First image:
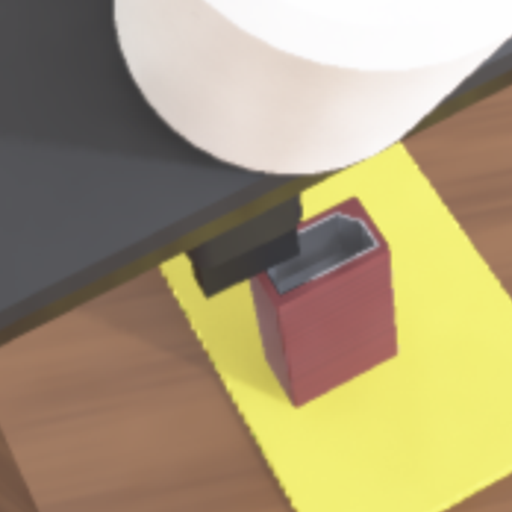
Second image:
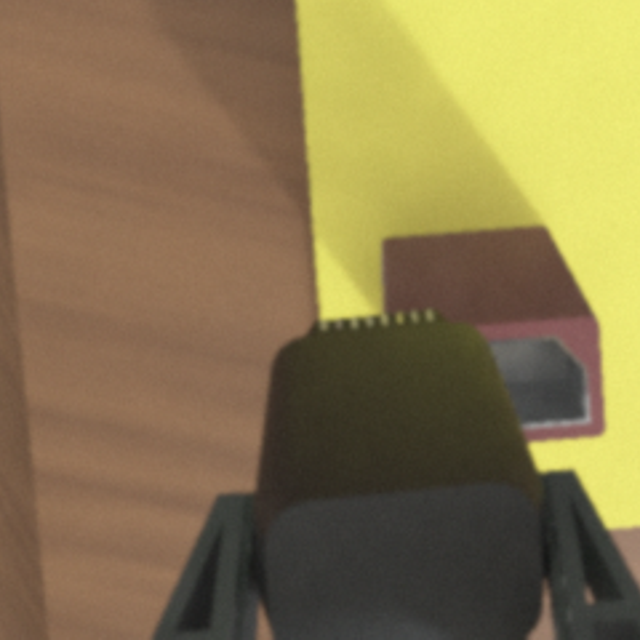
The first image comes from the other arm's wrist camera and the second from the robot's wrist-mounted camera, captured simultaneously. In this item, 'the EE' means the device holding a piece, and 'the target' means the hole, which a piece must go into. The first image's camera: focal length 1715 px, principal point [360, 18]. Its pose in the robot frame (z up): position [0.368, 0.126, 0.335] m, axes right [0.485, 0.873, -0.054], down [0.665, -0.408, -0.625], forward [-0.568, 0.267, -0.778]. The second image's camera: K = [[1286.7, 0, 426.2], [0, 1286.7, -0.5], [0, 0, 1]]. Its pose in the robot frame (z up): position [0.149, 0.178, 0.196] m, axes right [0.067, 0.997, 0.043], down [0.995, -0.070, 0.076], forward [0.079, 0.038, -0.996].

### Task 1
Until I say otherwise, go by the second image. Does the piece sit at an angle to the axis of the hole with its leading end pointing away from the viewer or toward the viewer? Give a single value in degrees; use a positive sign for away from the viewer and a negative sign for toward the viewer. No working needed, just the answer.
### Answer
1

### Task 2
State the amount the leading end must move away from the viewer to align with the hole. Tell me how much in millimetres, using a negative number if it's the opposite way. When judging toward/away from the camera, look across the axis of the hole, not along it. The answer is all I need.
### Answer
6.1

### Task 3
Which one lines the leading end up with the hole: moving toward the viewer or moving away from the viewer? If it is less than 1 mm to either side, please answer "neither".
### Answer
Away

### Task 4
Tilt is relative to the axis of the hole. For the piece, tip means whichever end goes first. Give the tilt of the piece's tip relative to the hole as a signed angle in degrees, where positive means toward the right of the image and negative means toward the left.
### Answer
-2°
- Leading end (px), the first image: [243, 259]
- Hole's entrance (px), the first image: [316, 250]
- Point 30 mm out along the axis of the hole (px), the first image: [304, 162]
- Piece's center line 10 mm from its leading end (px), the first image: [238, 230]
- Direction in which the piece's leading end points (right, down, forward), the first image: [0.03, 0.65, 0.76]
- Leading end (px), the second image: [379, 353]
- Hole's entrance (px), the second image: [495, 385]
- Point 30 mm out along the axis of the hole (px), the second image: [526, 506]
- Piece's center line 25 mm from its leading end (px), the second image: [389, 439]
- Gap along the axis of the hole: 0.5 mm
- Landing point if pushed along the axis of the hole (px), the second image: [379, 351]
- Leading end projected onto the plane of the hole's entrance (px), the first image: [243, 260]

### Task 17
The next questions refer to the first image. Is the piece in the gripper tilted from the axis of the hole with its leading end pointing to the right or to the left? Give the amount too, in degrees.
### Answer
2° left
